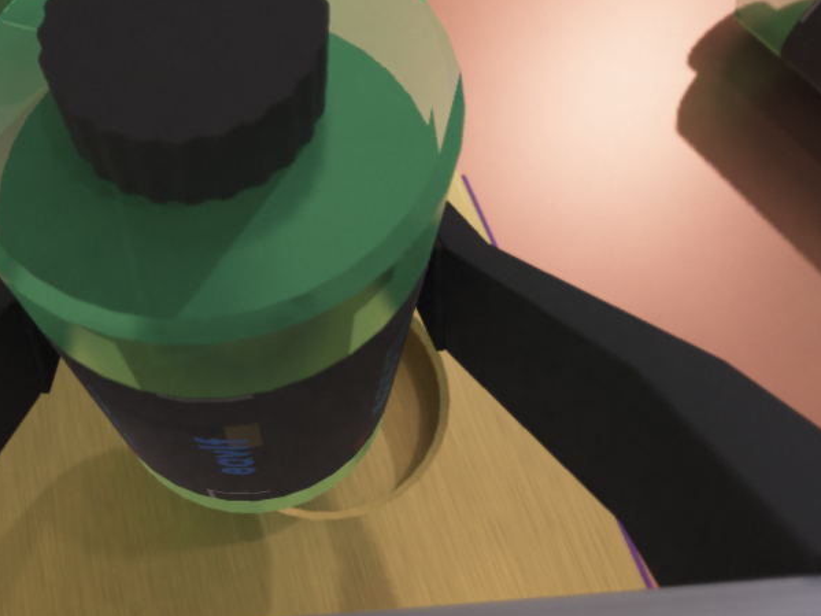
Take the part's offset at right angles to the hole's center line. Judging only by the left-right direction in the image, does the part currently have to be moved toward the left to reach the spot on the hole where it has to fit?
No
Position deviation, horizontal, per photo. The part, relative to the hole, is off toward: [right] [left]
Left
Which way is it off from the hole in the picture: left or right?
Left
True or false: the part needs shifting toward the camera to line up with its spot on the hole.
False
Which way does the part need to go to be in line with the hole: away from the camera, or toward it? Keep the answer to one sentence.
It needs to go away from the camera.
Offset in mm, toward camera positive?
6.8 mm
